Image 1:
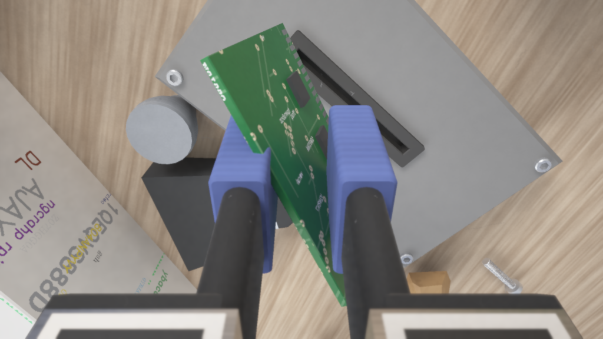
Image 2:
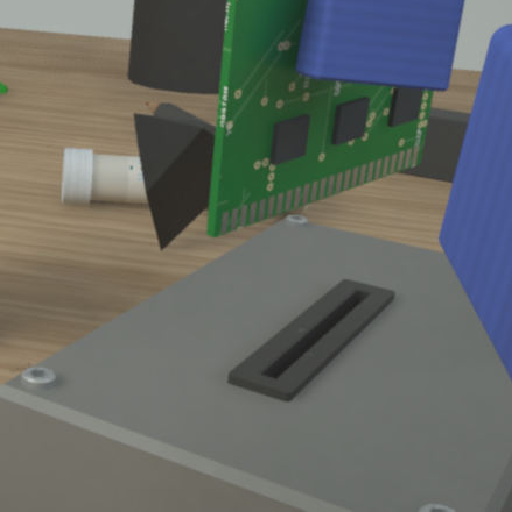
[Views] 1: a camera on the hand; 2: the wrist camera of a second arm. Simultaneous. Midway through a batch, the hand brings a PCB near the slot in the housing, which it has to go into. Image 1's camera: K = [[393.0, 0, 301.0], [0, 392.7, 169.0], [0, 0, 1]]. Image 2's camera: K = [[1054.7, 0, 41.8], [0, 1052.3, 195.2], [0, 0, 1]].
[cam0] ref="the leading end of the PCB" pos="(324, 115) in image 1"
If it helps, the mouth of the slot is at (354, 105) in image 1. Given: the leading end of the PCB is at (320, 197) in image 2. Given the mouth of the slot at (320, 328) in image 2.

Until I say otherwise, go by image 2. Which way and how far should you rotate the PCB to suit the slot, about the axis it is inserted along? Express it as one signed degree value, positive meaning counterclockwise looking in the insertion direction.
+21°
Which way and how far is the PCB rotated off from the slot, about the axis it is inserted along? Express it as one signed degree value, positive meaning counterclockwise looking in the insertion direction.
-21°
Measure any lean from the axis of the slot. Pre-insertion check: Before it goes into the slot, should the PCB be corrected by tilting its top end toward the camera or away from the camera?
Its top end should be tilted 10° away from the camera.
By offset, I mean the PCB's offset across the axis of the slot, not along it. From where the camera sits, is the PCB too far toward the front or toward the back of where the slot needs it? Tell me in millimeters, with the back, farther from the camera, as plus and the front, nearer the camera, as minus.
-12.1 mm
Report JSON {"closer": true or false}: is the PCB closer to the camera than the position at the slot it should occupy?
{"closer": true}
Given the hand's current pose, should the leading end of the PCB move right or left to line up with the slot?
right
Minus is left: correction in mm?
3.1 mm
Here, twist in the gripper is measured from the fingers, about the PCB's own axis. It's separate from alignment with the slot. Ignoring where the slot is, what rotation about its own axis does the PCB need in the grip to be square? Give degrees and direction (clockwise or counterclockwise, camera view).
27° clockwise
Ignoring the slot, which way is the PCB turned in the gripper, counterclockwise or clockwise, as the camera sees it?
It's turned counterclockwise in the gripper.
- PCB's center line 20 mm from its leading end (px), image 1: (309, 145)
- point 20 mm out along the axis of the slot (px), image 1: (358, 131)
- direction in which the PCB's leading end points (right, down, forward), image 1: [0.22, -0.44, 0.87]
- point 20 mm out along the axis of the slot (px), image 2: (336, 224)
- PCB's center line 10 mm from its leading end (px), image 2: (328, 141)
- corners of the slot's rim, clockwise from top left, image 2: (259, 372), (357, 288), (370, 291), (275, 377)
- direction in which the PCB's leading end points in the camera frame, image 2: [-0.01, 0.90, 0.43]
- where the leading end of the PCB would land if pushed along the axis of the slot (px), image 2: (299, 350)
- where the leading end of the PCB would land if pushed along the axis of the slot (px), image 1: (325, 81)
